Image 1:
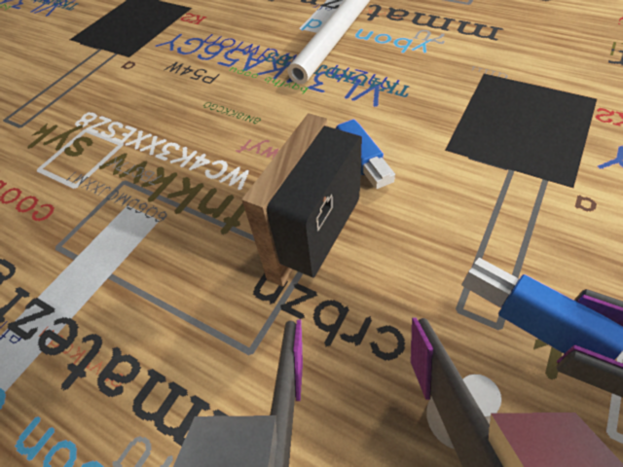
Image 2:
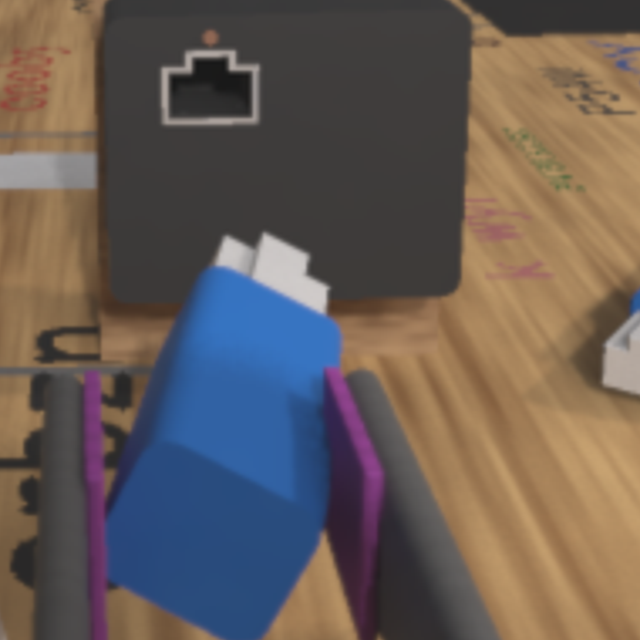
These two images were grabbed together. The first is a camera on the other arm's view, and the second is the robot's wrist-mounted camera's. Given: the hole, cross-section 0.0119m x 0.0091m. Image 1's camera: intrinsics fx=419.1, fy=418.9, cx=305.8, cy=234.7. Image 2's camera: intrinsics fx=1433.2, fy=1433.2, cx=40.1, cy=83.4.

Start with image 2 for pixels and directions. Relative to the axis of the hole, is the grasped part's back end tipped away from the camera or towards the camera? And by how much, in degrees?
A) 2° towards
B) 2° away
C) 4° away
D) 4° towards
D
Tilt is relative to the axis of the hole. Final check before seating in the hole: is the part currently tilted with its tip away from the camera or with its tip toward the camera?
It is tilted with its tip 4° away from the camera.
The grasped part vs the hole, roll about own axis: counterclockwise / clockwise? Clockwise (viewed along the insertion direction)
Clockwise
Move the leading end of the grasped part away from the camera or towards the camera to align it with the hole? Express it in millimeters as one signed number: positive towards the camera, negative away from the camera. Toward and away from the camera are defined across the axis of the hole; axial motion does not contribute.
4.0
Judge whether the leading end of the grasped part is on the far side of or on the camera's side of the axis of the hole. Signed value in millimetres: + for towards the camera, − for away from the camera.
-4.0
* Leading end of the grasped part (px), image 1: (469, 271)
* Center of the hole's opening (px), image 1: (324, 212)
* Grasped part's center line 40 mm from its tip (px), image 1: (584, 335)
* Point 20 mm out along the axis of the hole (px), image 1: (371, 229)
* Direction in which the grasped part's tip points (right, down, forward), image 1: [-0.77, -0.48, 0.43]
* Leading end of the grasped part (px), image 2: (262, 286)
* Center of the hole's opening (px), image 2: (210, 95)
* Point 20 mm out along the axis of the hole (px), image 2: (224, 136)
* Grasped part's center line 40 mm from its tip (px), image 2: (218, 483)
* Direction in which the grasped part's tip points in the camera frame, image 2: [0.23, -0.25, 0.94]
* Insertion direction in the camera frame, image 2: [0.02, -0.26, 0.96]
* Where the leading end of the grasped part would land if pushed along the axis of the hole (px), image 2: (210, 123)
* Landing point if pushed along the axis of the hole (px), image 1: (325, 218)
